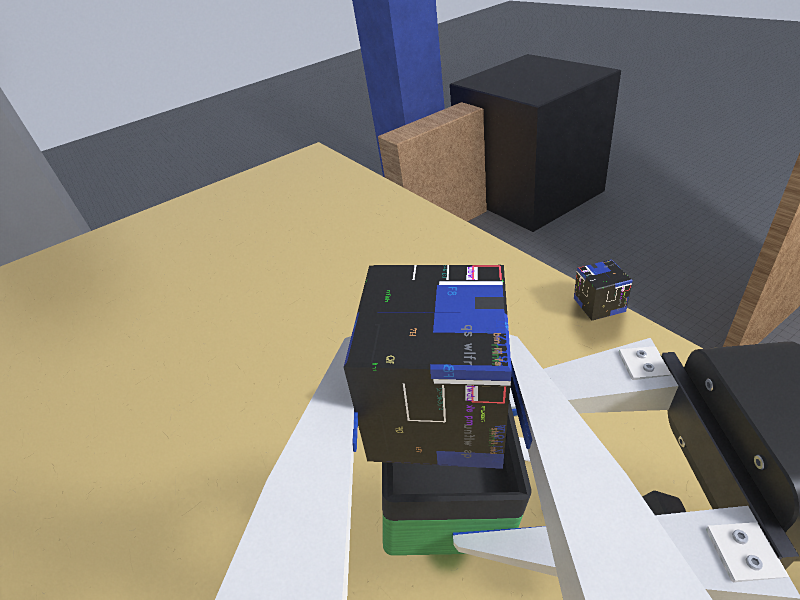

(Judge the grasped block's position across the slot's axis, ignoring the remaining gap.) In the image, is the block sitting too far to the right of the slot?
No

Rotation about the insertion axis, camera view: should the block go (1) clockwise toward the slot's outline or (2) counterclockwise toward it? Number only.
2

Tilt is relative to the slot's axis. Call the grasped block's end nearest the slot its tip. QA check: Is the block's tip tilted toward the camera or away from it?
The tip is tilted 2° away from the camera.

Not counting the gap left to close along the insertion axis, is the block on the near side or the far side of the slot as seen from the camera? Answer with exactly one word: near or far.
near

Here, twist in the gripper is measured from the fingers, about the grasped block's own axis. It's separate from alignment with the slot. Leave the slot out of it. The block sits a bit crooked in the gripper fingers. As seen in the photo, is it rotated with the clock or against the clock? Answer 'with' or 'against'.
with

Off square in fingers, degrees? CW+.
+8°

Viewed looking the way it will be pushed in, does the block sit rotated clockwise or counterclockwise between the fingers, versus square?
clockwise

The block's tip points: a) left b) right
b

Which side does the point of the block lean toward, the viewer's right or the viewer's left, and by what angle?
The viewer's right, 6°

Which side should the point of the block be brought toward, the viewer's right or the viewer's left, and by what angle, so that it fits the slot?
The viewer's left, 6°
